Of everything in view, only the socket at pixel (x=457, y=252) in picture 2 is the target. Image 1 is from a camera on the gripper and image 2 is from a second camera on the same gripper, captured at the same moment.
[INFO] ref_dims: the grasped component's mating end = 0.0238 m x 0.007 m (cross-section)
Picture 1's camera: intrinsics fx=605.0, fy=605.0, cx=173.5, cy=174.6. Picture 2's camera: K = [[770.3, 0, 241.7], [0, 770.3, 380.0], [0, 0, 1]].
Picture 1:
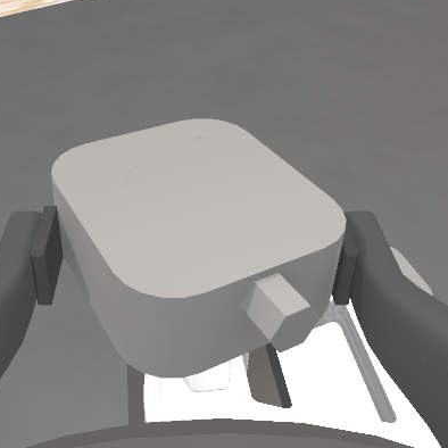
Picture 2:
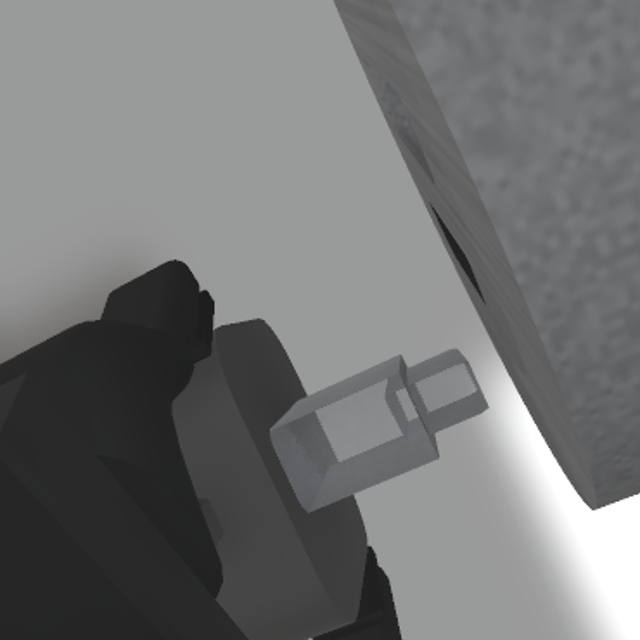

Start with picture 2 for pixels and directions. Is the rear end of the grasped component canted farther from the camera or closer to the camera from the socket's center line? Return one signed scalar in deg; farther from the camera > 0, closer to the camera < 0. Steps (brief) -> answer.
If it were straight, the grasped component would be seen about 90° from end-on
It's seen about 88° from end-on
Its rear end leans 90 - 88 = 2° closer to the camera, so its tip points farther from the camera
=> -2
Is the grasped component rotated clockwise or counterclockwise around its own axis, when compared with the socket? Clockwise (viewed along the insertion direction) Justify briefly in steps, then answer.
Across its tip, its midline runs from (461, 353) to (482, 398)
Matched to the socket, that would run from (463, 356) to (481, 395)
So it's rolled about 23° counterclockwise
=> counterclockwise
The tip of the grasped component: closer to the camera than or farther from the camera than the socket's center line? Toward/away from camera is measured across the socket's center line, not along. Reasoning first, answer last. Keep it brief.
Picture 2: tip at (472, 376), socket at (457, 252)
Picture 1: tip at (185, 354), socket at (261, 361)
Let g be the gap along the axis, d the offset away from picture 2's camera, and s the offset downward in picture 2
s ≈ 15.3 mm
In picture 2 it looks 5.0 mm out along the axis: 1.0 g + 0.05 d = 5.0
In picture 1 it looks -15.9 mm across the axis (right is positive): -0.69 d - 0.73 s = -15.9
Solving: g = 4.7 mm, d = 6.9 mm
=> farther
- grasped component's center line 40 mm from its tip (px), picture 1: (190, 199)
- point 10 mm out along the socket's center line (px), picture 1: (265, 328)
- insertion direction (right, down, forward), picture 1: [0.00, 0.85, 0.53]
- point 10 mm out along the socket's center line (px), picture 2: (383, 287)
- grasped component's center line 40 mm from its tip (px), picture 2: (212, 489)
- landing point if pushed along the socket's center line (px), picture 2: (506, 361)
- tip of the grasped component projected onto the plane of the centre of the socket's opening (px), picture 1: (184, 369)
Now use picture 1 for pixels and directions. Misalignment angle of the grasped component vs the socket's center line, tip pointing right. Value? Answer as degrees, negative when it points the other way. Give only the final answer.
-1
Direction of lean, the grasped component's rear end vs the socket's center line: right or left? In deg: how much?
right, 1 degree
